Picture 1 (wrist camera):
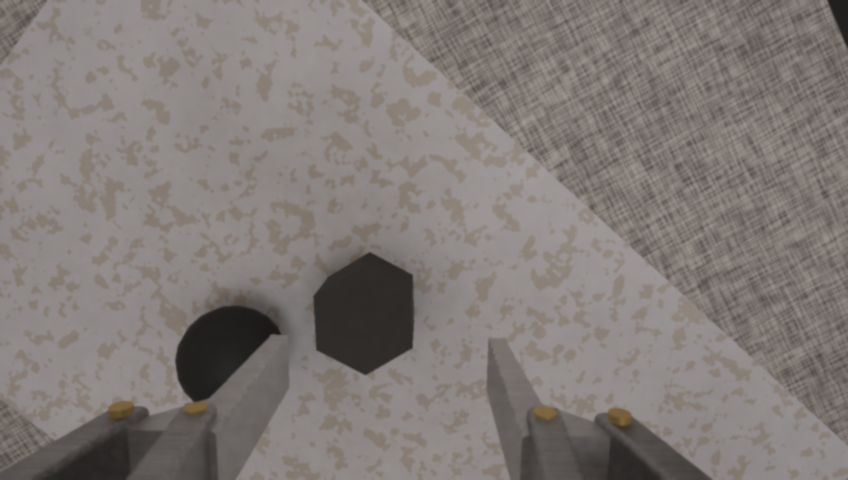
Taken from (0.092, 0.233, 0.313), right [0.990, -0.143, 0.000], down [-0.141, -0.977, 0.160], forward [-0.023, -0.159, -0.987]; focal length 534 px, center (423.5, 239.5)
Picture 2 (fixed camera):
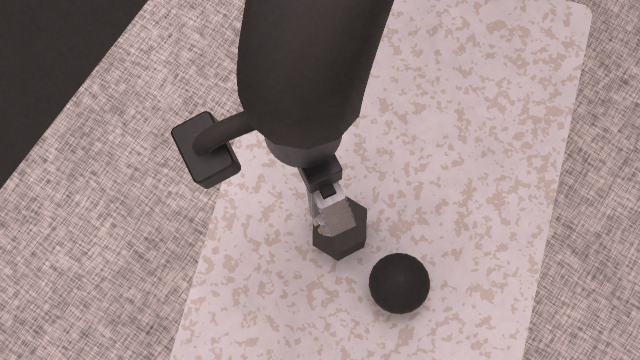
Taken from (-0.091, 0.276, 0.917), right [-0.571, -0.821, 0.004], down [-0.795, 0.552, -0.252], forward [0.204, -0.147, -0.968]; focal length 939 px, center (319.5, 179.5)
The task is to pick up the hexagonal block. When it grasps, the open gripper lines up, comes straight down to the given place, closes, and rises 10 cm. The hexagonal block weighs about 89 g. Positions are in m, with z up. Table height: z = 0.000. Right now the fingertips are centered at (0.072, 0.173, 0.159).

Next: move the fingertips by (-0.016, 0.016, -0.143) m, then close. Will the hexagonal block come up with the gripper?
No

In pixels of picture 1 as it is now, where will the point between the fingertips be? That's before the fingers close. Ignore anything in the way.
(371, 241)

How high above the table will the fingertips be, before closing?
0.016 m

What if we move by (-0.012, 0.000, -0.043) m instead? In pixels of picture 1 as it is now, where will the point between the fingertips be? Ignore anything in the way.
(365, 323)
